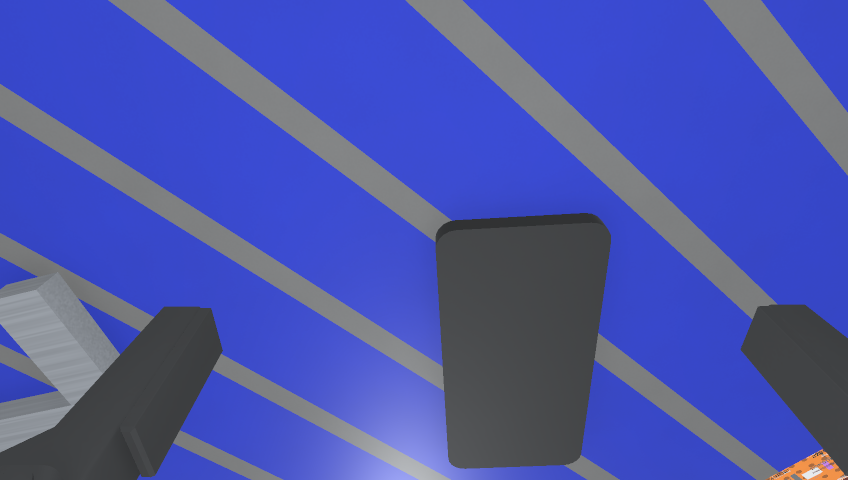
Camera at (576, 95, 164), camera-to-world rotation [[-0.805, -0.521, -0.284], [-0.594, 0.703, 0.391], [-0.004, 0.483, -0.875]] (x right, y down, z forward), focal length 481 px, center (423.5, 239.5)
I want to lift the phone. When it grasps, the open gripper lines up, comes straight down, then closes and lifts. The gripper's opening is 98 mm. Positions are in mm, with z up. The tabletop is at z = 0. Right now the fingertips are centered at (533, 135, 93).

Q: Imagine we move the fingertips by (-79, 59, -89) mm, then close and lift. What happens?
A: It's held firmly, and lifts cleanly.
